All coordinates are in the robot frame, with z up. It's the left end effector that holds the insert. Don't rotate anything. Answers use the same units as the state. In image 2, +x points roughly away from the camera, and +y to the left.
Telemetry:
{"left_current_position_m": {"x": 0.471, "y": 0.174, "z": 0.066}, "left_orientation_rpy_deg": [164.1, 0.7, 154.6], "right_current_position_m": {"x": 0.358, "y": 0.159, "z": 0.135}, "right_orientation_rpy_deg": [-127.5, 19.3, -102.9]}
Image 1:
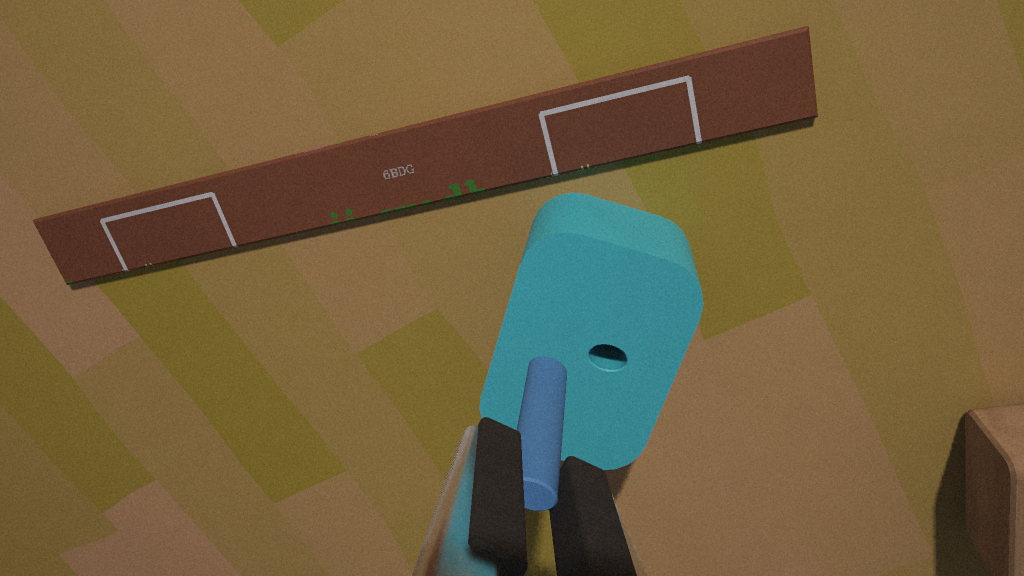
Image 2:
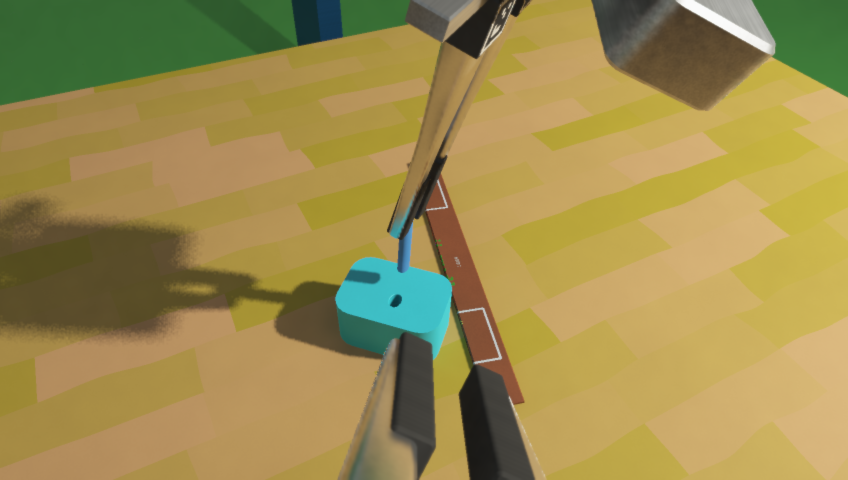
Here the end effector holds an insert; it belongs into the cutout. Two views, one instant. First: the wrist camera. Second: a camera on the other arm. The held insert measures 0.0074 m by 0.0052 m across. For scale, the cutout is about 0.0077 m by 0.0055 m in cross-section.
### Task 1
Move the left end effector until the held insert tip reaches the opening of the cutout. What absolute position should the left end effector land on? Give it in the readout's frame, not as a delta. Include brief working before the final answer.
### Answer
Now at {"x": 0.471, "y": 0.174, "z": 0.066}
Move by {"x": -0.011, "y": 0.003, "z": -0.011}
x: 0.471 - 0.011 = 0.460
y: 0.174 + 0.003 = 0.177
z: 0.066 - 0.011 = 0.055
=> {"x": 0.460, "y": 0.177, "z": 0.055}
